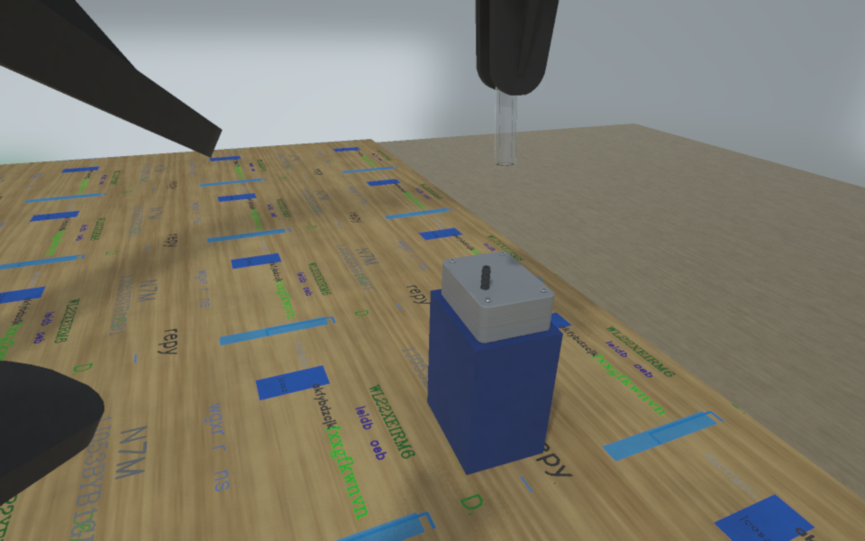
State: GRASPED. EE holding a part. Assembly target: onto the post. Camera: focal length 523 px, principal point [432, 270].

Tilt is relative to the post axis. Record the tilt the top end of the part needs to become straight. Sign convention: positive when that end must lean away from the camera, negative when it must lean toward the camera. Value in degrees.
-6°

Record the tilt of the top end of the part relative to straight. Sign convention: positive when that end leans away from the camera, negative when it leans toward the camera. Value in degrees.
6°

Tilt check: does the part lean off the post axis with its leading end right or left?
right

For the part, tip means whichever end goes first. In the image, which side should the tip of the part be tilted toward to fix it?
Left

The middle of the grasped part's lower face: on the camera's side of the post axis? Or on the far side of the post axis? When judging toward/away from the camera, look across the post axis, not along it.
camera's side

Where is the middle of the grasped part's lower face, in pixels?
[505, 164]

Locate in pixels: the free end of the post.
[486, 266]

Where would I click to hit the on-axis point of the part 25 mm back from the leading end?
[506, 106]

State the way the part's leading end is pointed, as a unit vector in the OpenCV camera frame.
[0.03, 0.94, 0.34]

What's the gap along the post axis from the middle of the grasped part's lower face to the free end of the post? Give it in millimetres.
61.5 mm

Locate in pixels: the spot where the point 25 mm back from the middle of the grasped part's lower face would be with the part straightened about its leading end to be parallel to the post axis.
[510, 107]

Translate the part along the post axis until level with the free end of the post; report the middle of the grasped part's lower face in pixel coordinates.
[494, 283]
